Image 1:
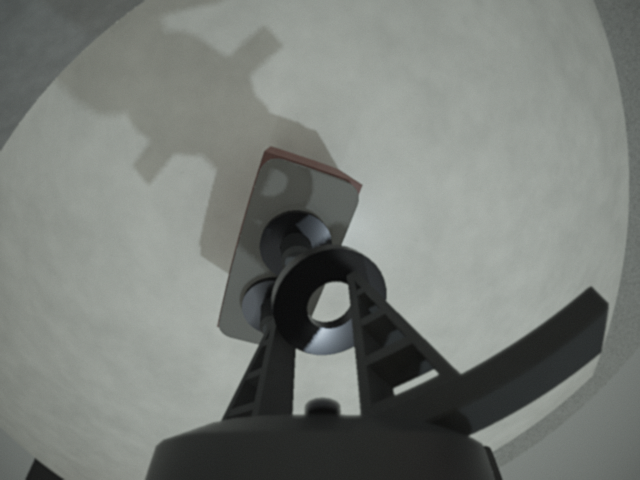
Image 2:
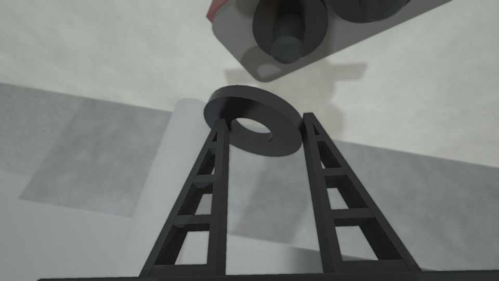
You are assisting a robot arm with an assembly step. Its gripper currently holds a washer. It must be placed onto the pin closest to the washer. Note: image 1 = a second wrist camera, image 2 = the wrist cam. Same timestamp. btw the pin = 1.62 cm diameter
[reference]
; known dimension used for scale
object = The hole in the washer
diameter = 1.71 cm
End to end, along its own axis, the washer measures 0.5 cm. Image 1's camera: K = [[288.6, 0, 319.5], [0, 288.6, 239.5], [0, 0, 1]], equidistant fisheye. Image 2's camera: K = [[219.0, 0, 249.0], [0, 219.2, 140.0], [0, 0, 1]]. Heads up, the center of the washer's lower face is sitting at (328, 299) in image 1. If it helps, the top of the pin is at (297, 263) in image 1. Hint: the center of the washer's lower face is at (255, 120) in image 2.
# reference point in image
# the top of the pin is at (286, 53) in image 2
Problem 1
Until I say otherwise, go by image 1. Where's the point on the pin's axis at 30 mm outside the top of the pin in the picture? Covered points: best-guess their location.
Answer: (301, 296)
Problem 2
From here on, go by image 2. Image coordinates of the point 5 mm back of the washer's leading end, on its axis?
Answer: (251, 131)
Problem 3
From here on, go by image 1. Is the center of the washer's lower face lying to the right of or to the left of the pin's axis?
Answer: right
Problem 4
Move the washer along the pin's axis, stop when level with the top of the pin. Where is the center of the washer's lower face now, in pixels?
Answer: (315, 252)
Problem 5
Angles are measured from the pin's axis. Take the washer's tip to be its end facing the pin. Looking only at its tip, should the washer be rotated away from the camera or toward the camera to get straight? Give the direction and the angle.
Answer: Toward the camera, 6°
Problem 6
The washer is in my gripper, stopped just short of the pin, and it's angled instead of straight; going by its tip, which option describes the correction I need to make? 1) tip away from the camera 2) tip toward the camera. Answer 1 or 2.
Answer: 2
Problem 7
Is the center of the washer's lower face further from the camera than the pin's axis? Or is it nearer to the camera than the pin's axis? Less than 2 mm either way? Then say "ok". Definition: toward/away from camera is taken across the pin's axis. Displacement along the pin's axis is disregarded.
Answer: nearer
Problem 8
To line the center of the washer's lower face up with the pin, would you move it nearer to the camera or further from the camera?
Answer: further
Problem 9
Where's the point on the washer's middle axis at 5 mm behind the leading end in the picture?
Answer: (332, 305)
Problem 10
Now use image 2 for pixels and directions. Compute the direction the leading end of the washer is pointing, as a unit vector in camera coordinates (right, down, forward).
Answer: [0.32, -0.84, 0.44]
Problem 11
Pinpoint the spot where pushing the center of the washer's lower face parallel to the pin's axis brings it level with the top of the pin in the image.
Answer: (266, 51)
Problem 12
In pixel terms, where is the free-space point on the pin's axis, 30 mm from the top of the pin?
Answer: (282, 101)
